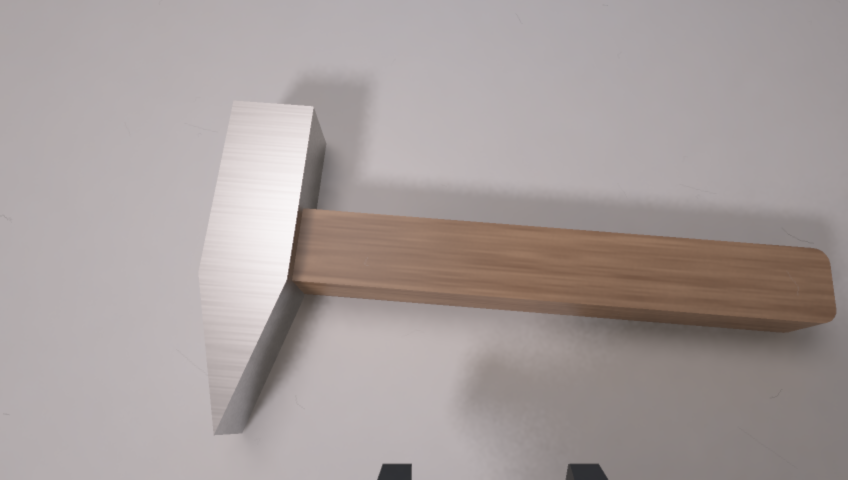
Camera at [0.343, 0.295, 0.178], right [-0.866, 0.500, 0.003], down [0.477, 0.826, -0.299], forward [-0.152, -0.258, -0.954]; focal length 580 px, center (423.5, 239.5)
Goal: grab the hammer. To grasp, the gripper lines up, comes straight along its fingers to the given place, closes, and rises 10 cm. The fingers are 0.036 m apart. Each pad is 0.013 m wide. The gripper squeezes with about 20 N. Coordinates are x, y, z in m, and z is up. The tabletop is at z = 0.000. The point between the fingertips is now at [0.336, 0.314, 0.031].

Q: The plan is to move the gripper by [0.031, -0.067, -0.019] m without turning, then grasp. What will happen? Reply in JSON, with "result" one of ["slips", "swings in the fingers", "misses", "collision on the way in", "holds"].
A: {"result": "holds"}
